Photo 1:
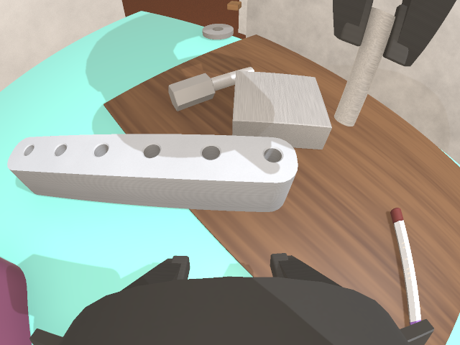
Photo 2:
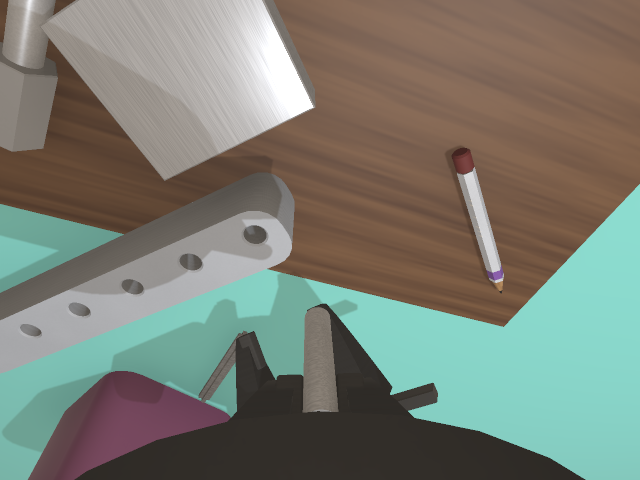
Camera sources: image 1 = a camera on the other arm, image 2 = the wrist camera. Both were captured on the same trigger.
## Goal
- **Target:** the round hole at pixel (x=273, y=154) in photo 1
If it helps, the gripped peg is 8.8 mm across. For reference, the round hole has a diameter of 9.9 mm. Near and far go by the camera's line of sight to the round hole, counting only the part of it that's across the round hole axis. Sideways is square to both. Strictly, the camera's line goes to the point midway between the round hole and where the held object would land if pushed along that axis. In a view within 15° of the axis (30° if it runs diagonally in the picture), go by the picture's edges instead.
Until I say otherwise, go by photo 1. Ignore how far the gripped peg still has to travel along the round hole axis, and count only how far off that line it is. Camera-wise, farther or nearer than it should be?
Nearer
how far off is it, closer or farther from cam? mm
closer, 6 mm
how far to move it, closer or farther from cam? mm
farther, 6 mm
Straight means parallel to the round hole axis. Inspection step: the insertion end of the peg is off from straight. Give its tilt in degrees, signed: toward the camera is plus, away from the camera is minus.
15°
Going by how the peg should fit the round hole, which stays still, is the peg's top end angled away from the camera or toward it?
The top end is angled 15 degrees away from the camera.
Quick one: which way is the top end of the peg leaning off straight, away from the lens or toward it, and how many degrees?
Away from the lens, 15°
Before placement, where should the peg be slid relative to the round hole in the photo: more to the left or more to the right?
It should be slid more to the left.
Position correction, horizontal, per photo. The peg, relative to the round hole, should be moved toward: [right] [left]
Left
